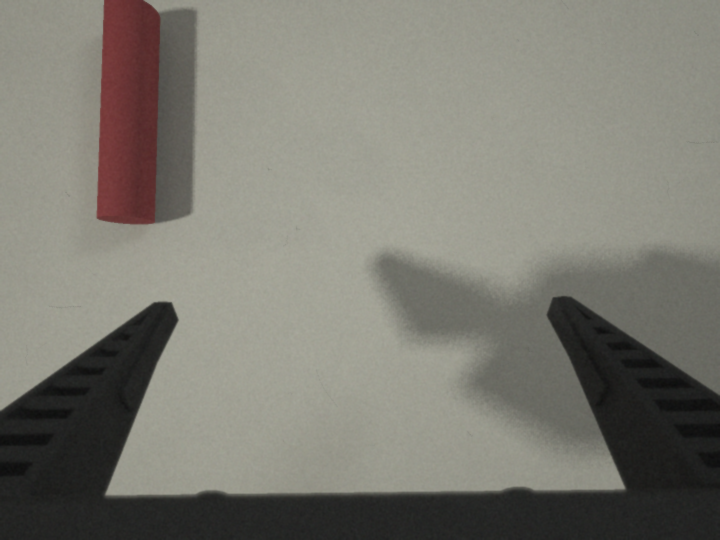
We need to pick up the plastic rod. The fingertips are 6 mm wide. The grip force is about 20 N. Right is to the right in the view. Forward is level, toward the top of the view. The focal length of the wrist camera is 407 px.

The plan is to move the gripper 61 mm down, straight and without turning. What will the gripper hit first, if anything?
The table

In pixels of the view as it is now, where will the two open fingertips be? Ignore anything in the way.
[247, 302] and [476, 299]

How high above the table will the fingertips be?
-5 mm
